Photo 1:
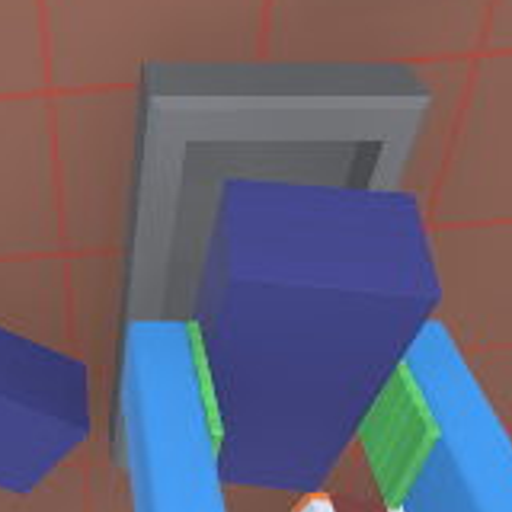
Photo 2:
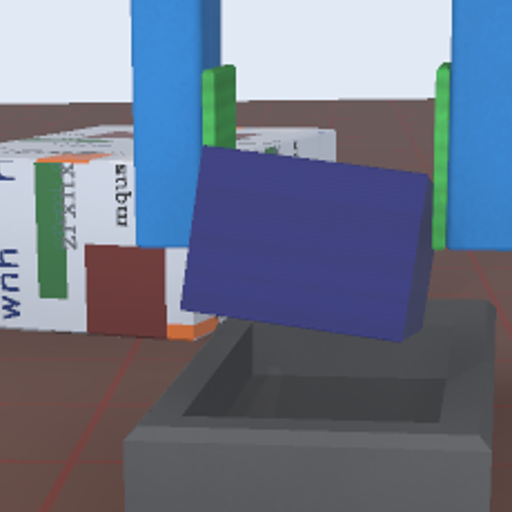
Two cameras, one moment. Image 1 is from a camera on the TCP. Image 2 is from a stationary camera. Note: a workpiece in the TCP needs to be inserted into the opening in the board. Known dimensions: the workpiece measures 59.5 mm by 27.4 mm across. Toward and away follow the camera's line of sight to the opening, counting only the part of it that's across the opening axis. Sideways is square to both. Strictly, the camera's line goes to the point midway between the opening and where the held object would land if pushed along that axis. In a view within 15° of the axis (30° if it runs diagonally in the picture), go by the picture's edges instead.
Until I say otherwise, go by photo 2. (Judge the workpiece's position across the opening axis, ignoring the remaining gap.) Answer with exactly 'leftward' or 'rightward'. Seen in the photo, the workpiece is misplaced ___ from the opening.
leftward
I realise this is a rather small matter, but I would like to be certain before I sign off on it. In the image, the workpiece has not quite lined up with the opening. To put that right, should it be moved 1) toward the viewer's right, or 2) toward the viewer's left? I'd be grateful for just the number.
1
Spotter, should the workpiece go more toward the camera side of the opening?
No
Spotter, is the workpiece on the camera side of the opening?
Yes
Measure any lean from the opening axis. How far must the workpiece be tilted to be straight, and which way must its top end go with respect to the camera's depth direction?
8 degrees, top end toward the camera
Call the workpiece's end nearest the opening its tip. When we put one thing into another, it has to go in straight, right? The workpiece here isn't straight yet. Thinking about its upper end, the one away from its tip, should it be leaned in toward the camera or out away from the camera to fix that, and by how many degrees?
In toward the camera, 8 degrees.
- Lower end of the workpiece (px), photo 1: (272, 308)
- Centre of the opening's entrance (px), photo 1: (248, 291)
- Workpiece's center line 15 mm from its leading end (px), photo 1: (278, 378)
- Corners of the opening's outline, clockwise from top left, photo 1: (185, 141), (384, 141), (295, 402), (148, 402)
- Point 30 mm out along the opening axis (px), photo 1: (288, 415)
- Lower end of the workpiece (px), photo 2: (314, 321)
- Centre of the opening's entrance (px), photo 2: (333, 365)
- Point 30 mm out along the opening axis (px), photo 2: (335, 148)
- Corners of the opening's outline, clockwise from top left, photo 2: (252, 322), (454, 325), (439, 423), (181, 416)
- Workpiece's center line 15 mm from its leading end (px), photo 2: (330, 212)
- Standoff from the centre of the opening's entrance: 7 mm
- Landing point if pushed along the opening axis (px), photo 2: (314, 367)
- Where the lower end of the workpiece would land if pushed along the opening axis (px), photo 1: (263, 284)
